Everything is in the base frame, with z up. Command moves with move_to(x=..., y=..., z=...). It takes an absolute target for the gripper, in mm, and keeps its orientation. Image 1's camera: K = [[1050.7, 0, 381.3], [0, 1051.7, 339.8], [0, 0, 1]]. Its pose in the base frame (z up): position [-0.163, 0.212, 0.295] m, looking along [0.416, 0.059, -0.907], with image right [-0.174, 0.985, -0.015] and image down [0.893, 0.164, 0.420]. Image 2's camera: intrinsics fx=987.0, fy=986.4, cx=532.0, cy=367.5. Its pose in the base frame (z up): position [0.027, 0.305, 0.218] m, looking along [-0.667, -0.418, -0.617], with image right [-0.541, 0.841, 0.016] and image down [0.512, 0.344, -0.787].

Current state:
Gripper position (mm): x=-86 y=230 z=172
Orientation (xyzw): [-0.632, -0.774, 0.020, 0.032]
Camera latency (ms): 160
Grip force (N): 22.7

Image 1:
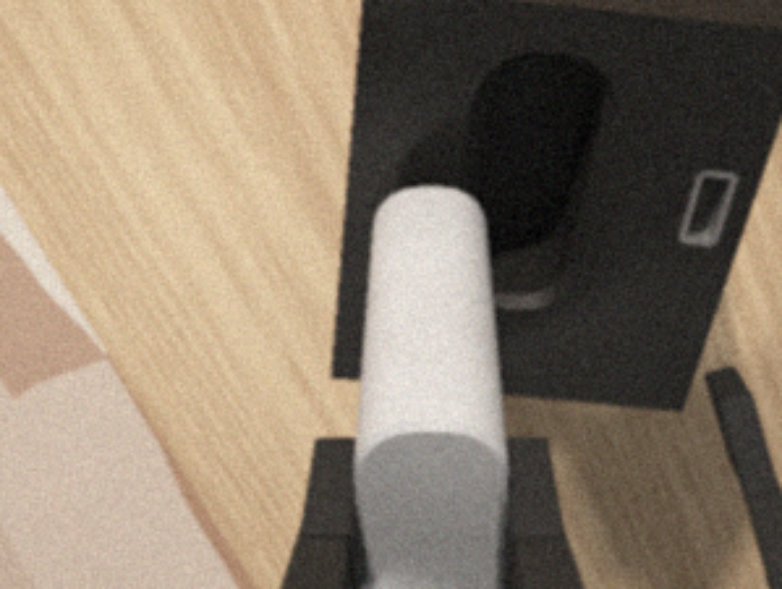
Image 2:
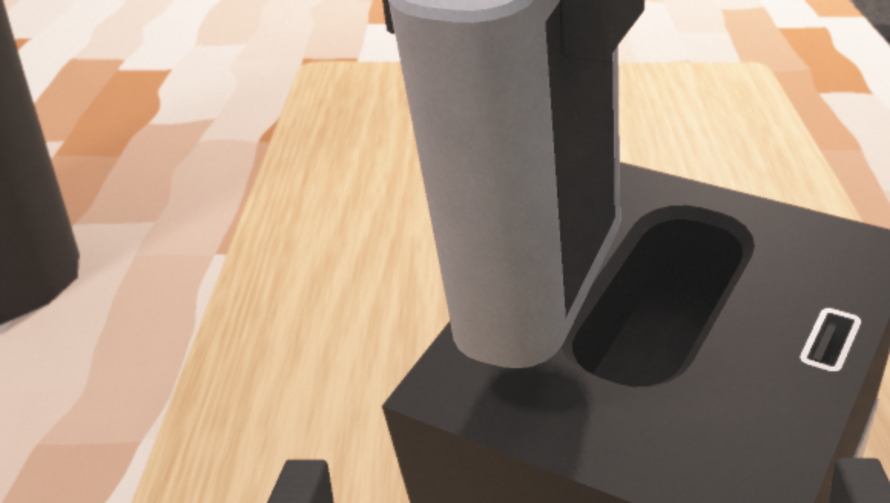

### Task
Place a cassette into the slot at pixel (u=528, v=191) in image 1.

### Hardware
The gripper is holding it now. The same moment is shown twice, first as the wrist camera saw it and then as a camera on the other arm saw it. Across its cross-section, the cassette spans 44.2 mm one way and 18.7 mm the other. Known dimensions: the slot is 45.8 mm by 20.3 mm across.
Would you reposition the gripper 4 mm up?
move_to(x=-86, y=230, z=176)
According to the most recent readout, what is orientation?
[-0.632, -0.774, 0.020, 0.032]
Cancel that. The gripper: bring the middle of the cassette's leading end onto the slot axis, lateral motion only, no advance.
move_to(x=-104, y=244, z=175)
